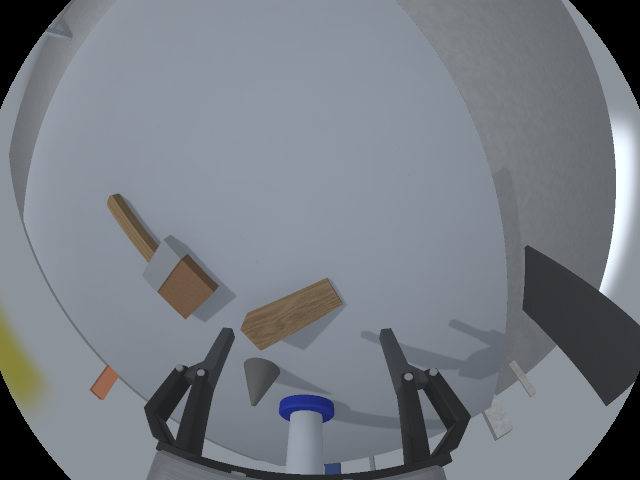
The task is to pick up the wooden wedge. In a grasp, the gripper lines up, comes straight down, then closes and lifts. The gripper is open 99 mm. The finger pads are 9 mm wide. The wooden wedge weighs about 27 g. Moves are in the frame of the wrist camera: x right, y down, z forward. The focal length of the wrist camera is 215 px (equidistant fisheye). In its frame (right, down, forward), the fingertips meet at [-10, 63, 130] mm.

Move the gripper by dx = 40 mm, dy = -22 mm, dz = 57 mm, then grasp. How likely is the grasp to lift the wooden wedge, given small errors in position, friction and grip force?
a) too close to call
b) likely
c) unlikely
c

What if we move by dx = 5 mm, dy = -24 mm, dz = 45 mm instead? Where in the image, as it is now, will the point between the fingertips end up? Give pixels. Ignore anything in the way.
[314, 287]

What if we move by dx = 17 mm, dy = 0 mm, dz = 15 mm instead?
[329, 327]

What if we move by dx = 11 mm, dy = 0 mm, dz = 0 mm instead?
[321, 337]

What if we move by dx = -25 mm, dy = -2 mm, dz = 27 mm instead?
[275, 319]

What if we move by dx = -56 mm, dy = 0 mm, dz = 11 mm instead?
[231, 325]

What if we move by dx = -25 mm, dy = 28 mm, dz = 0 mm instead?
[271, 369]
